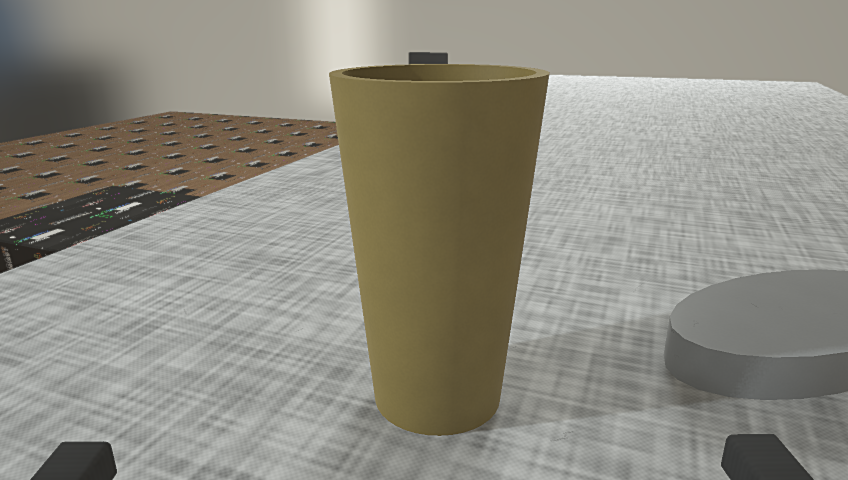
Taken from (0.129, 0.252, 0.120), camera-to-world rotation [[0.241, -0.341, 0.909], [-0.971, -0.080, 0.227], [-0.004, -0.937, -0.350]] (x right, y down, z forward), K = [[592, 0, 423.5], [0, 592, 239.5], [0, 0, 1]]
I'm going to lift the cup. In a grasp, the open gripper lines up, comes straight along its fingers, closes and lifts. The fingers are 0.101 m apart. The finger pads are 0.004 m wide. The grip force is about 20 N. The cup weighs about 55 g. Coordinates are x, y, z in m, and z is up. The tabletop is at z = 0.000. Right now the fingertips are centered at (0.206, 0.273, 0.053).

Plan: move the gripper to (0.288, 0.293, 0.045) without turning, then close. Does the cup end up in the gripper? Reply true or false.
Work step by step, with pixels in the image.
Open fingertips: (255, 284) and (586, 281)
Their height above the table: 0.045 m
Way in: clear.
The fingers overlap it by 0.019 m from their tips.
Width at the pads: 0.047 m
Once gripped, the pads press on it about 20° from head-on.
Weight: about 55 g
Center of mass: (438, 251)
The pads can hold that.
Answer: true
